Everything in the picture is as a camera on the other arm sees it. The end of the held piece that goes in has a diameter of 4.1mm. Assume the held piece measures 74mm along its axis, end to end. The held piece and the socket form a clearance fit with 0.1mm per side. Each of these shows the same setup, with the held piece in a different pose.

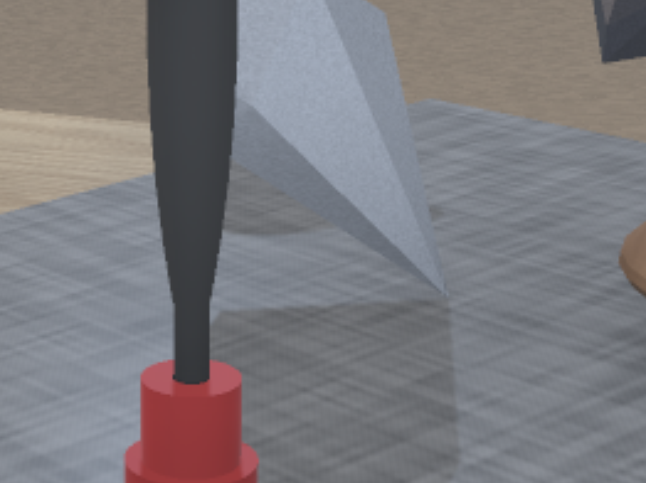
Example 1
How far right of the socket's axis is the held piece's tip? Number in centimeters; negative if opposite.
0.00
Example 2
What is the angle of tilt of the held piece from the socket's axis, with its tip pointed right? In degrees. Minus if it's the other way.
0
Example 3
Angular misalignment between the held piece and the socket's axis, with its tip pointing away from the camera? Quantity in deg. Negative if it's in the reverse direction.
0
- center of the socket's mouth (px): (191, 377)
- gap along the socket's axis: 0.02 cm

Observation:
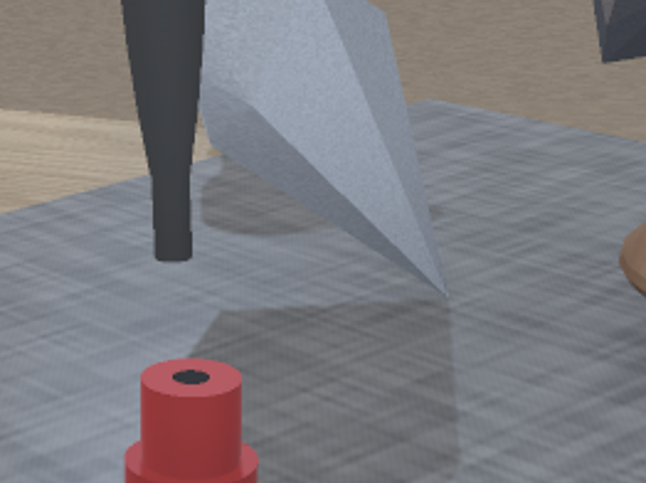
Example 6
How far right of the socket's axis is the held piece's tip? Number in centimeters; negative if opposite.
-0.20
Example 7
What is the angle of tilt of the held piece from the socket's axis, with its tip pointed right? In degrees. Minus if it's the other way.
2
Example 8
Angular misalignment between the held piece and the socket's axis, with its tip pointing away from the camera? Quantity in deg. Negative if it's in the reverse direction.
-4
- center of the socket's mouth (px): (191, 377)
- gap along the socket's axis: 1.73 cm

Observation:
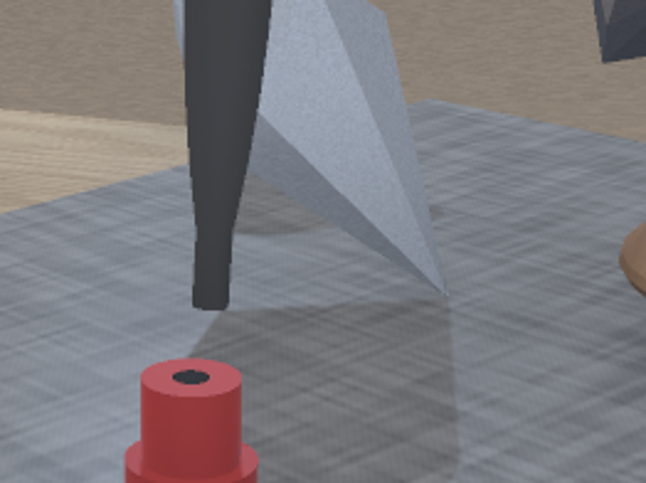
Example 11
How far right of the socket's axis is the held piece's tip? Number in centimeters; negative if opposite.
0.21
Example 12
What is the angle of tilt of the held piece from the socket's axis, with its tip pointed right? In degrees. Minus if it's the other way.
-3
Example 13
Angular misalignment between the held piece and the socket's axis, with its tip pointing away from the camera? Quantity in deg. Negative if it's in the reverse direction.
-7
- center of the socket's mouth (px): (191, 377)
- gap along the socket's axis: 0.96 cm
